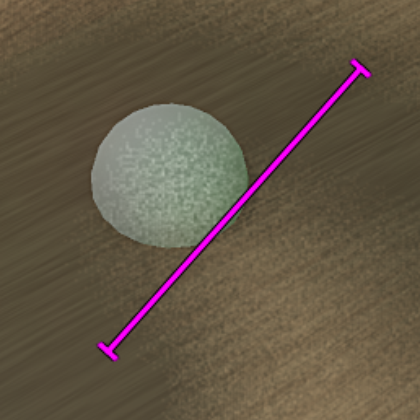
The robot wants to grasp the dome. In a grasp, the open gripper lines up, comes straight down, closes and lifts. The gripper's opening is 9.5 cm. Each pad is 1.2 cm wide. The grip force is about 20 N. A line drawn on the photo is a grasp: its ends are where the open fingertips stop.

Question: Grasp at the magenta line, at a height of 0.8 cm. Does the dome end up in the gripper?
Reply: No
